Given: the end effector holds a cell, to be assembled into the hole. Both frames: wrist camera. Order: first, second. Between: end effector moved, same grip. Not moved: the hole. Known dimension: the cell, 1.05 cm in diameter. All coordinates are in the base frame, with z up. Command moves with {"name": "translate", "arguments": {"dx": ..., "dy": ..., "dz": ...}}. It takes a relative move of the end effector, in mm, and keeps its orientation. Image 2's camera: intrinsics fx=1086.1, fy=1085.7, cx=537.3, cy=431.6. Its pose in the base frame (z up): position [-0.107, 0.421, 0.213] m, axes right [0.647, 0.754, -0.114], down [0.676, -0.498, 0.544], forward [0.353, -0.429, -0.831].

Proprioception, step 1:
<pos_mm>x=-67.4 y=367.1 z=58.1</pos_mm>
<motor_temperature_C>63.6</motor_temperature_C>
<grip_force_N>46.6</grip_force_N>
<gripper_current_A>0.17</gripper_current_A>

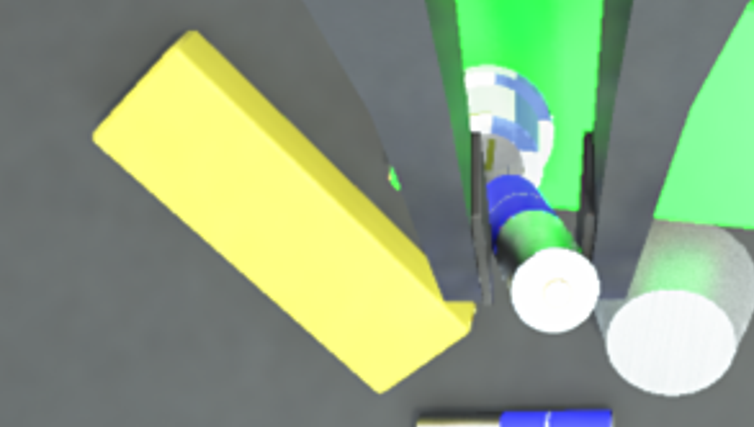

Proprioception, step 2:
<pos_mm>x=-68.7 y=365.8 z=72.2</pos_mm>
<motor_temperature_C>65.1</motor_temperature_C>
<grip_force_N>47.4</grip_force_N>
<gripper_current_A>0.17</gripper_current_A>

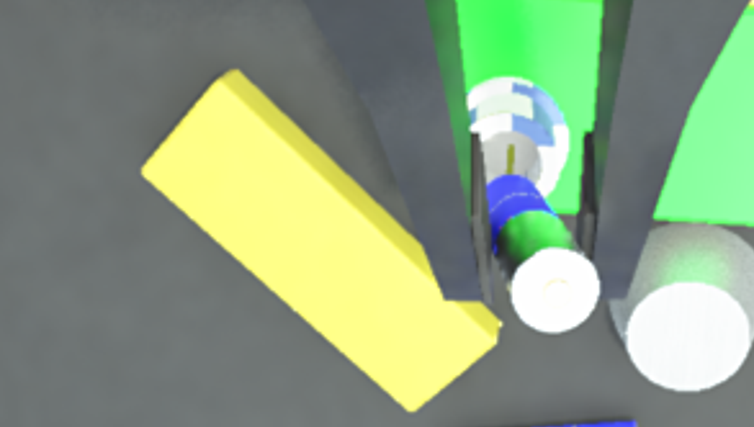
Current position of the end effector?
x=-68.7 y=365.8 z=72.2
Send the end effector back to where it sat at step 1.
{"name": "translate", "arguments": {"dx": 1.3, "dy": 1.3, "dz": -14.1}}
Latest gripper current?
0.17 A
